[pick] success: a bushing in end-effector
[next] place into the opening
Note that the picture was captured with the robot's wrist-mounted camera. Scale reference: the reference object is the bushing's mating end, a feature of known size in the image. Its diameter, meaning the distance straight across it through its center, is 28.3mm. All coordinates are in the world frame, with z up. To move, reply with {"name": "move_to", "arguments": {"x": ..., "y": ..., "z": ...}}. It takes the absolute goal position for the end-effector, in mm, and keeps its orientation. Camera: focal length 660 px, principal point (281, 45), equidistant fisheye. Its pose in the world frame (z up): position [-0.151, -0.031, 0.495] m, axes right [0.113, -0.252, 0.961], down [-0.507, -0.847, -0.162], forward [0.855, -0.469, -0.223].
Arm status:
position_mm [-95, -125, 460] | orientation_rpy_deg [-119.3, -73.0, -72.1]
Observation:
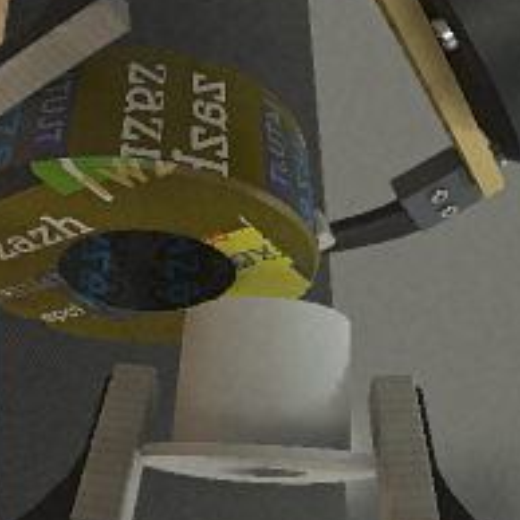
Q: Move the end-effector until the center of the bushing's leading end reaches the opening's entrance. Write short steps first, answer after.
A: Now at [-95, -125, 460]
Move by [7, 7, -22]
x: -95 + 7 = -88
y: -125 + 7 = -118
z: 460 - 22 = 438
Answer: {"name": "move_to", "arguments": {"x": -88, "y": -118, "z": 438}}
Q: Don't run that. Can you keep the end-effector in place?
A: {"name": "move_to", "arguments": {"x": -95, "y": -125, "z": 460}}
